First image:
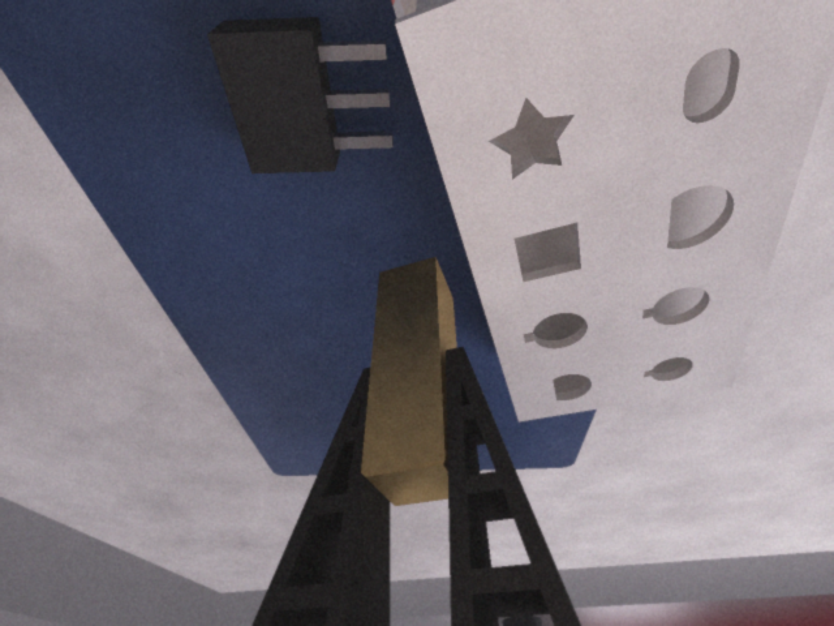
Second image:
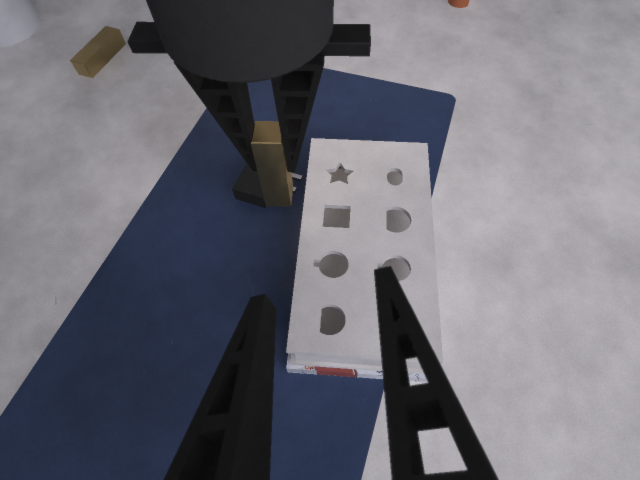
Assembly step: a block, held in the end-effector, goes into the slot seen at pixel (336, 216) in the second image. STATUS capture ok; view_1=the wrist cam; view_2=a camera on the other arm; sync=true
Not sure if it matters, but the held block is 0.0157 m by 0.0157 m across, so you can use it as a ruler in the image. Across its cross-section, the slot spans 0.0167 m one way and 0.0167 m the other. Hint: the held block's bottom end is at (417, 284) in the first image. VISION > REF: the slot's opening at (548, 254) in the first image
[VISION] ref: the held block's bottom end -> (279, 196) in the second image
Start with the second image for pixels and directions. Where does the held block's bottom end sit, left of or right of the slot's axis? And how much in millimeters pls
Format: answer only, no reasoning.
35 mm left
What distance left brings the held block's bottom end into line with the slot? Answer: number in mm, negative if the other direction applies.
-35
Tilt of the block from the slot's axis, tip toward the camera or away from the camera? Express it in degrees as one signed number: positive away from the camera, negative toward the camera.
+0.1
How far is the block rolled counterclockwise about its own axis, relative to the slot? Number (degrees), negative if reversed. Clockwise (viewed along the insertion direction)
+1.5
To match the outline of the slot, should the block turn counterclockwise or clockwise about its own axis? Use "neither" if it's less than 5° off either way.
neither
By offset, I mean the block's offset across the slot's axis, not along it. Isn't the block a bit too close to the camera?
No
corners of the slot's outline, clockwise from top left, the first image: (513, 238), (577, 222), (581, 268), (523, 282)
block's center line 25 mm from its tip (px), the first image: (417, 355)
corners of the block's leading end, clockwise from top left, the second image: (269, 186), (292, 187), (290, 206), (266, 205)
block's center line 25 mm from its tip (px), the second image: (275, 170)
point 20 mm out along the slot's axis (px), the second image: (337, 197)
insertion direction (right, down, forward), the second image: [0.02, 0.50, 0.86]
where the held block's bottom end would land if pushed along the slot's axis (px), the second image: (281, 203)
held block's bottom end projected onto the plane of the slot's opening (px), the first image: (417, 266)
